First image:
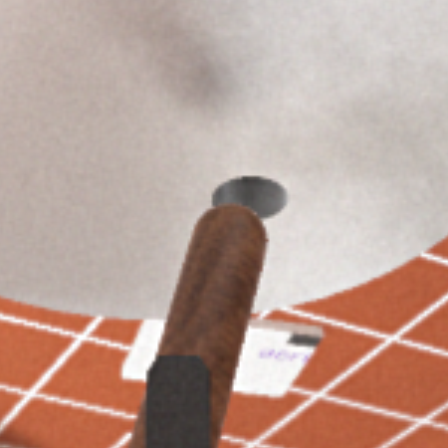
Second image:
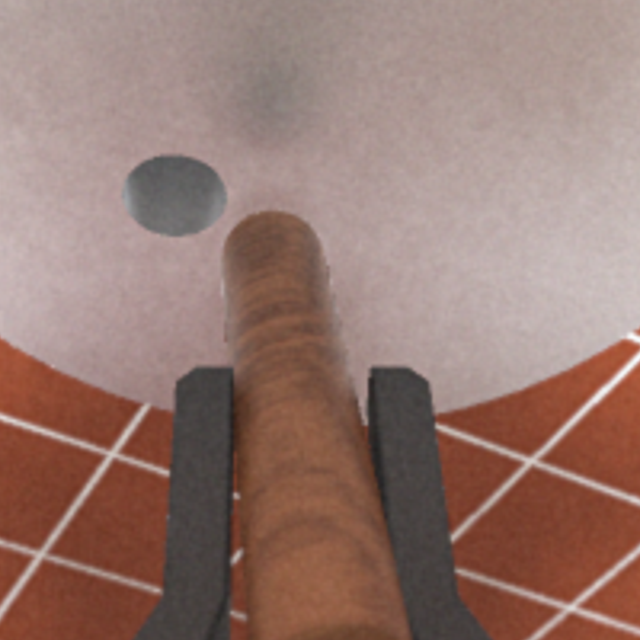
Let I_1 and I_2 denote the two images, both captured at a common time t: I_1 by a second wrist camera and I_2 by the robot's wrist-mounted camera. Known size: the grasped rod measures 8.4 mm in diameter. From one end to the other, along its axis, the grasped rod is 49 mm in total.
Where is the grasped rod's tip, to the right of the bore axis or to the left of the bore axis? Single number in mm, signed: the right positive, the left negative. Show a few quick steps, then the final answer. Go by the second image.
Tip at (269,238), bore at (174,196)
Gap along the axis ≈ 7.9 mm
Pushed straight in, it lands at (268,180)
Its miss has a component of 93.5 px to the right
Scale that way ≈ 11.38 px/mm
Offset = 93.5 / 11.38 = 8.2 mm
Answer: 8.2
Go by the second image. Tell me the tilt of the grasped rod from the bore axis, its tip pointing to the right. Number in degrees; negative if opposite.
-3
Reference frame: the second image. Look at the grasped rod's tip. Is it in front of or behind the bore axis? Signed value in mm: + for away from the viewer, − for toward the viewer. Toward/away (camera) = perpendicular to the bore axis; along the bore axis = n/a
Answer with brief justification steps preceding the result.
The second image: tip at (269,238), bore at (174,196)
The first image: tip at (237,213), bore at (249,199)
Let g be the gap along the axis, d the offset away from the second image's camera, and s the offset to the right in the second image
s ≈ 8.2 mm
In the second image it looks 2.9 mm out along the axis: 0.63 g + 0.78 d - 0.04 s = 2.9
In the first image it looks -1.4 mm across the axis (right is positive): 1.0 d + 0.1 s = -1.4
Solving: g = 7.9 mm, d = -2.2 mm
Answer: -2.2
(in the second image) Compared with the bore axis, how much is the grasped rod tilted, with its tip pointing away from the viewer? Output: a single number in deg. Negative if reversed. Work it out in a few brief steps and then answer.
Tip at (269,238)
30 mm back along its center line: (301,454)
If it were straight, that would be at (272,536)
The difference has a component of 71.4 px toward the viewer
At about 9.91 px/mm, that's 71.4 / 9.91 = 7.2 mm
Its tail end leans asin(7.2 / 30) = 14° that way, so its tip points away from the viewer
Answer: 14
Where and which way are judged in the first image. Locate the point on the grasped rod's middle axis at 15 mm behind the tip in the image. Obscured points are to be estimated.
(207,323)
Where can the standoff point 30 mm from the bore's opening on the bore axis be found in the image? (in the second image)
(154,461)
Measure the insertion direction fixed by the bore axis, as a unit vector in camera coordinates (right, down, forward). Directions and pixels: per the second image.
[0.00, -0.64, 0.77]
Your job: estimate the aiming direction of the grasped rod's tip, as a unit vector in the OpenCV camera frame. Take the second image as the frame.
[-0.06, -0.44, 0.90]
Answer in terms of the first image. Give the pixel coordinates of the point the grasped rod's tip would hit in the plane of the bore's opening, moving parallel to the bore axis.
(235,157)
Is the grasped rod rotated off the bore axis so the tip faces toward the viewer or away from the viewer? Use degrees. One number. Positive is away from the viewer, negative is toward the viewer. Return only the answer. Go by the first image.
4
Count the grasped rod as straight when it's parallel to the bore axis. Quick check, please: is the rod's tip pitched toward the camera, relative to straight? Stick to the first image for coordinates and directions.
No
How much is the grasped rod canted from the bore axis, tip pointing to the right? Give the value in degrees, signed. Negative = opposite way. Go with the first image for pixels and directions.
14
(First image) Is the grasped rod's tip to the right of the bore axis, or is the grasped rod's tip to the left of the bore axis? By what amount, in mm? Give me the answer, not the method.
left, 1.5 mm
